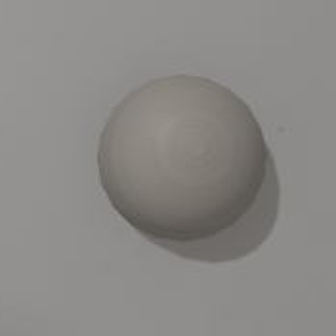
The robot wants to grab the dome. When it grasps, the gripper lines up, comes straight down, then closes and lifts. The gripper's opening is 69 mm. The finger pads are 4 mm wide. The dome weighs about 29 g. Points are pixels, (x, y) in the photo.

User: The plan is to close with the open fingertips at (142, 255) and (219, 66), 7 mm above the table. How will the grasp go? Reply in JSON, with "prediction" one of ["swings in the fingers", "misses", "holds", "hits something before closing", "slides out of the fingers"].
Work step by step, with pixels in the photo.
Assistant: Way in: clear.
The fingers overlap it by 22 mm from their tips.
Width at the pads: 54 mm
Once gripped, the pads press on it about 15° from head-on.
Weight: about 29 g
Center of mass: (185, 154), 1 mm horizontally from the middle of where it's gripped
The pads can hold that.
Answer: {"prediction": "holds"}
